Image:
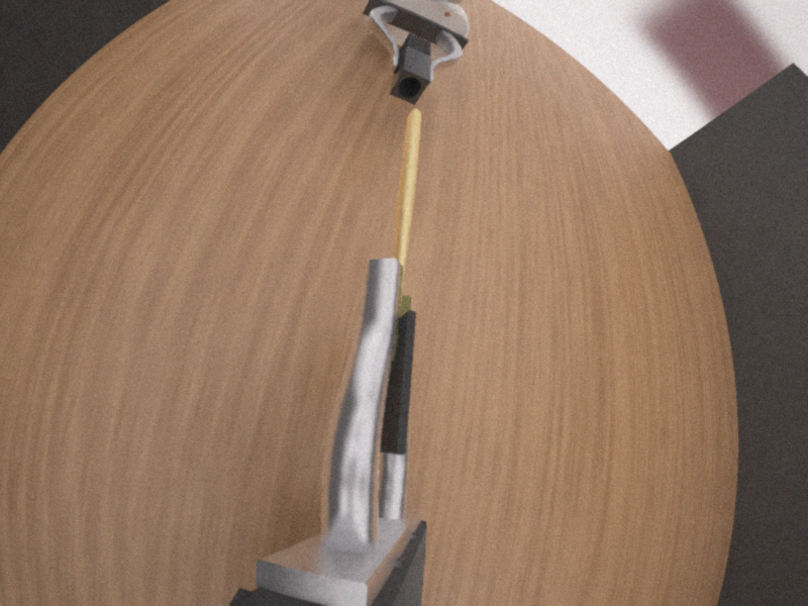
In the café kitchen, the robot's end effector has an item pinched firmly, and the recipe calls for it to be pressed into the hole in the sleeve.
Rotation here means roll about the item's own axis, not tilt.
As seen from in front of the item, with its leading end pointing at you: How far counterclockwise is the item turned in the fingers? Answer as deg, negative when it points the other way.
30
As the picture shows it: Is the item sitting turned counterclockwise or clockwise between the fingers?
clockwise
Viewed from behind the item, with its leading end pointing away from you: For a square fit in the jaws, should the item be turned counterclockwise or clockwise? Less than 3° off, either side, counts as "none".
counterclockwise
